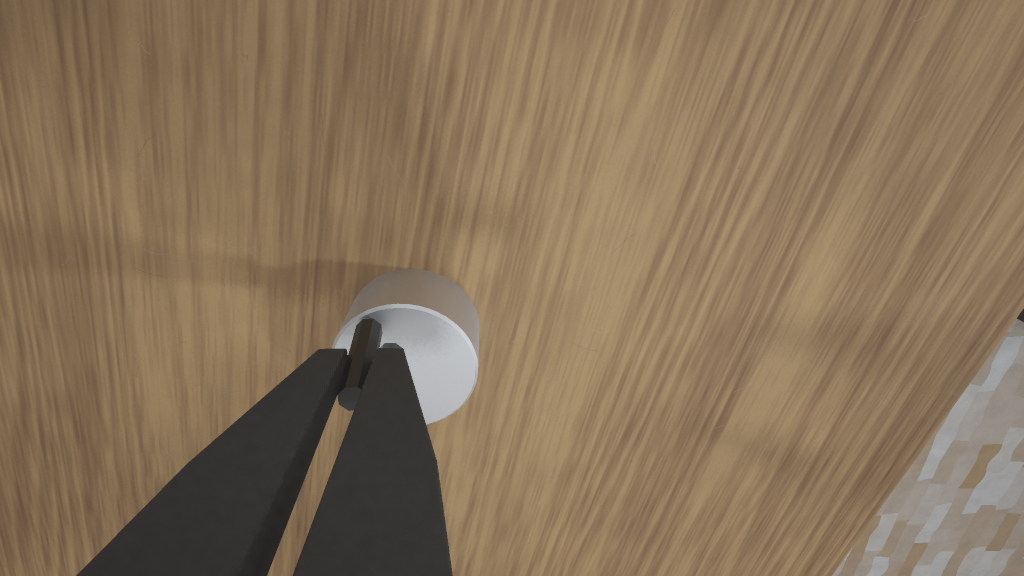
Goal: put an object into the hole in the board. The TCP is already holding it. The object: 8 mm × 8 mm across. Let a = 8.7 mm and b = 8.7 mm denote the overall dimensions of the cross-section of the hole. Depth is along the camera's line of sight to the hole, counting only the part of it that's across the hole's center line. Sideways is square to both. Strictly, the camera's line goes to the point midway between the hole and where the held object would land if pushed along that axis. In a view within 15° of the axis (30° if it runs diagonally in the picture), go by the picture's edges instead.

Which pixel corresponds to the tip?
(369, 329)
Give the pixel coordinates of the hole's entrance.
(391, 353)
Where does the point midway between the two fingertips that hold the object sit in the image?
(363, 356)
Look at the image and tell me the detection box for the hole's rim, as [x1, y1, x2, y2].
[377, 342, 404, 364]
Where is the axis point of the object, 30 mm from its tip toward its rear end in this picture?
(355, 388)
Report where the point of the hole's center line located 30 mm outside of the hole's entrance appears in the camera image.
(374, 411)
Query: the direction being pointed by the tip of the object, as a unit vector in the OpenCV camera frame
[-0.11, -0.48, 0.87]
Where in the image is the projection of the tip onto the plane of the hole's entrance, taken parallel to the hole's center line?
(370, 326)
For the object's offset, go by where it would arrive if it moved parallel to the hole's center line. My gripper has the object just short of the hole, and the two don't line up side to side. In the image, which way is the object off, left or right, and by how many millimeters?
Left, 9.3 mm
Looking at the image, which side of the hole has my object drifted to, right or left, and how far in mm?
Left, 9.3 mm
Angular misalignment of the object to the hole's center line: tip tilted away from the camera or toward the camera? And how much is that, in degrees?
Toward, 1°
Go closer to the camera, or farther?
Farther.
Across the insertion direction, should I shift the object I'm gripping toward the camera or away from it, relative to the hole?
I should shift it away from the camera.
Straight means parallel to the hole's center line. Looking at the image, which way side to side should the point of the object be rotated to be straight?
Right
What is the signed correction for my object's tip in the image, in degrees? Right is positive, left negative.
5°
